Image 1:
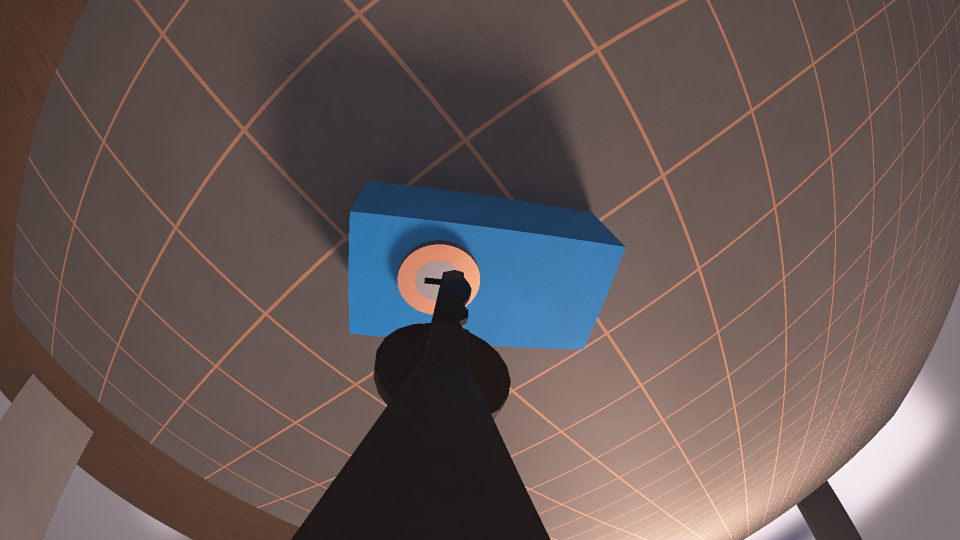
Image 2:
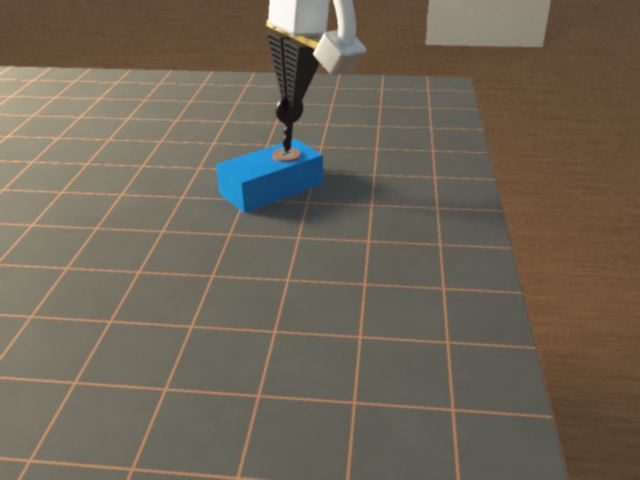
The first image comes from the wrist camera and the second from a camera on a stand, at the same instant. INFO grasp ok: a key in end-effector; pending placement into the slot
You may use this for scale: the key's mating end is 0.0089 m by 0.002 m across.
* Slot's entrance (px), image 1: [438, 281]
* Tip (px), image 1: [458, 273]
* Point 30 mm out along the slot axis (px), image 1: [441, 346]
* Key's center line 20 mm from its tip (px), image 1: [452, 313]
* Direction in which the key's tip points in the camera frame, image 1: [0.03, -0.47, 0.88]
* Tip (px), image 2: [286, 151]
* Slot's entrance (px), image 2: [286, 153]
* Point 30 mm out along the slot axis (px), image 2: [284, 124]
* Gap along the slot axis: 5.9 mm
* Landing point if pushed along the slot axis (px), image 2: [286, 157]
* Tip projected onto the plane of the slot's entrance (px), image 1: [457, 263]

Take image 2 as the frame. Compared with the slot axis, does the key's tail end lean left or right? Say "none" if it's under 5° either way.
Right

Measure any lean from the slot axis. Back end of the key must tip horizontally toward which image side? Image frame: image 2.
Left

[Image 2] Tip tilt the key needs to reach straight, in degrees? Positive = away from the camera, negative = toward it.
+4°

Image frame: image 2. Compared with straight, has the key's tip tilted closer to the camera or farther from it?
Closer to the camera.

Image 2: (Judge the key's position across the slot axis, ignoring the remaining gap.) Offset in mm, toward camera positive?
8.4 mm

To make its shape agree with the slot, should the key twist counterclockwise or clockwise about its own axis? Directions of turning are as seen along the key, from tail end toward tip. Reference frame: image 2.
Counterclockwise

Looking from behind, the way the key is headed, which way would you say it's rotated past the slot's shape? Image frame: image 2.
Clockwise.
